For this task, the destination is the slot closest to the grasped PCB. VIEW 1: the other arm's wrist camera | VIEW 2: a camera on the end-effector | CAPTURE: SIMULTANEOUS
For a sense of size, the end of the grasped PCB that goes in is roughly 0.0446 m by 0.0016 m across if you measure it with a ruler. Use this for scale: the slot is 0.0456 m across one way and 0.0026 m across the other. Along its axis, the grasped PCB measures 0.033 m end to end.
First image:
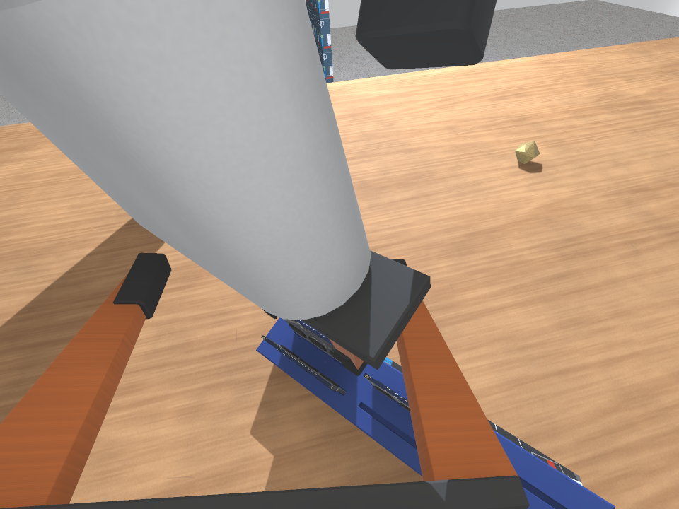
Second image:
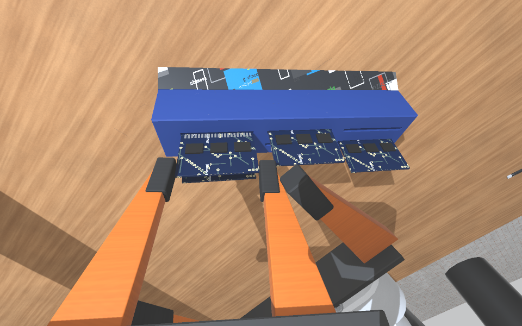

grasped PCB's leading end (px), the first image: (324, 349)
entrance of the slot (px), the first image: (324, 350)
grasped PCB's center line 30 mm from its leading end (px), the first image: (310, 330)
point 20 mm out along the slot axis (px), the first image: (313, 341)
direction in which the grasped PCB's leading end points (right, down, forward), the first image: [0.16, 0.55, 0.82]
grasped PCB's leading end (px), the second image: (218, 134)
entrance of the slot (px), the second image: (218, 133)
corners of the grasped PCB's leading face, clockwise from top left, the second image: (182, 134), (252, 132), (252, 134), (182, 136)
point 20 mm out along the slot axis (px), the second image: (218, 158)
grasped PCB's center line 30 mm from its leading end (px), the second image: (218, 169)
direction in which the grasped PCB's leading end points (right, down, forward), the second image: [-0.15, -0.73, 0.67]
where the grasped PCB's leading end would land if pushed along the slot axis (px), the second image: (218, 133)
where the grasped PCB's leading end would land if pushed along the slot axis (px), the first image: (324, 350)
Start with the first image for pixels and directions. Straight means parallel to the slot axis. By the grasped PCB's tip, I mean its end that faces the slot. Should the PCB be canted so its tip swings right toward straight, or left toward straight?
Right
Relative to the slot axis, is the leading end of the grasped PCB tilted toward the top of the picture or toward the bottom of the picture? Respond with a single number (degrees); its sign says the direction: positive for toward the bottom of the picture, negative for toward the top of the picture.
4.9
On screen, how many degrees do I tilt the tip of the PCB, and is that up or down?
4.9°, up
